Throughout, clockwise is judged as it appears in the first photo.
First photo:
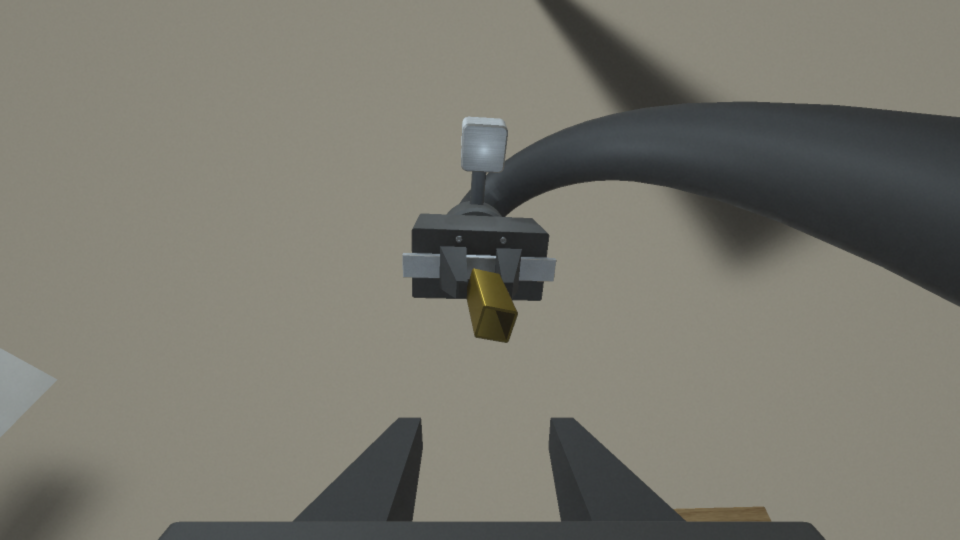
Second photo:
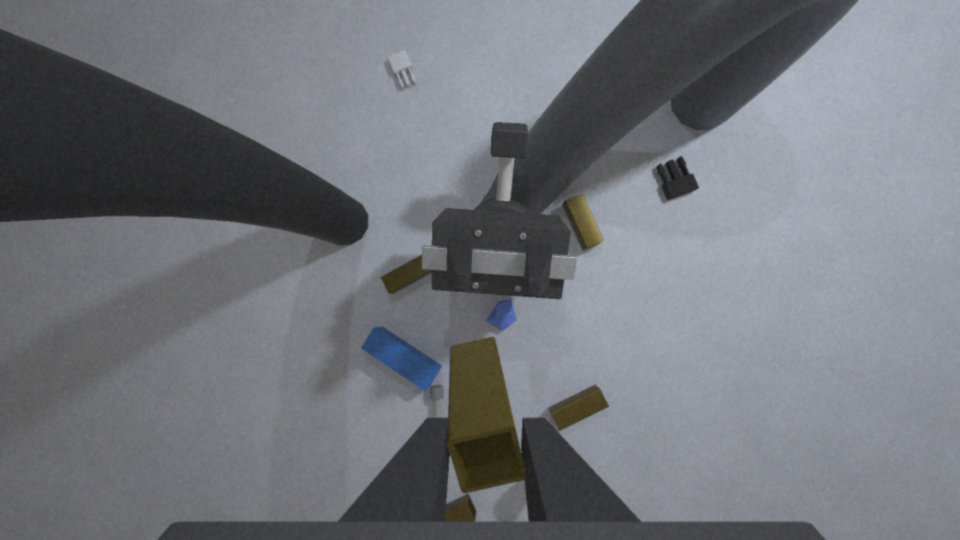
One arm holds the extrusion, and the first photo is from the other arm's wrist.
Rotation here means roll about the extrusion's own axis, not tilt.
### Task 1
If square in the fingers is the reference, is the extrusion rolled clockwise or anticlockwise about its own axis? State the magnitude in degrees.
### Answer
12° clockwise
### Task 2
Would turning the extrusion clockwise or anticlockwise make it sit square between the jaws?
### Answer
anticlockwise
